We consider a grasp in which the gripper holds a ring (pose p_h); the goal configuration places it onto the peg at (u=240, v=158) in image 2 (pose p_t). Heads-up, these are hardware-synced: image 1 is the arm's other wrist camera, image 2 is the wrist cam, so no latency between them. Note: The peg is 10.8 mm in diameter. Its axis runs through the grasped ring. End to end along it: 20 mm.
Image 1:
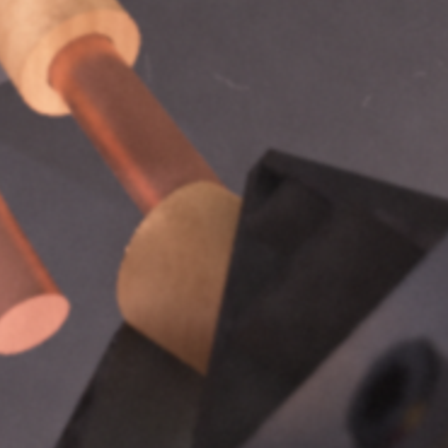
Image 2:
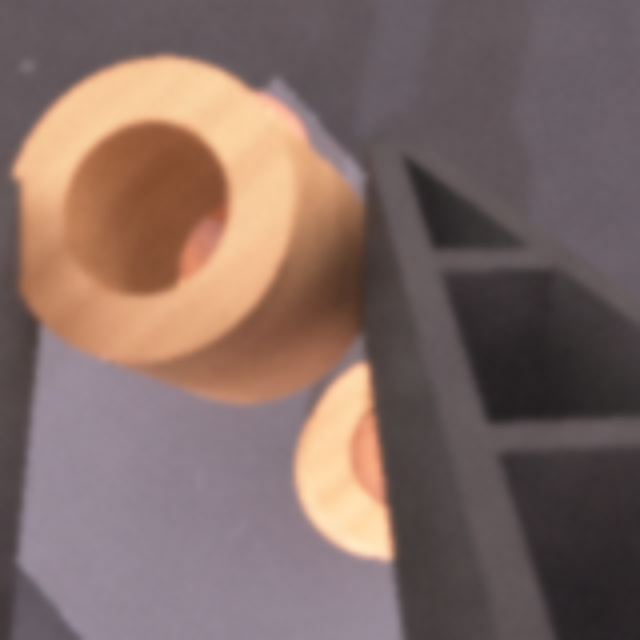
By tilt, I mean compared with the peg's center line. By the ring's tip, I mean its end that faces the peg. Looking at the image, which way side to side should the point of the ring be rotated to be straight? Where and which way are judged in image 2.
Left
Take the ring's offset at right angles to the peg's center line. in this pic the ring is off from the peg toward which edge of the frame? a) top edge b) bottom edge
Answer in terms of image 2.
b
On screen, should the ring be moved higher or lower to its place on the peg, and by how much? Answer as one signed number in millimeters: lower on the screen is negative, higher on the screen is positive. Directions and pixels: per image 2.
+9.6 mm
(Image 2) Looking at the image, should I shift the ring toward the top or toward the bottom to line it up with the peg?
Shift it toward the top of the image.
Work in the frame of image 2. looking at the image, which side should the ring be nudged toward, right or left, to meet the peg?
left
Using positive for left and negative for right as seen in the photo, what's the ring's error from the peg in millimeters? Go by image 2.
-0.8 mm
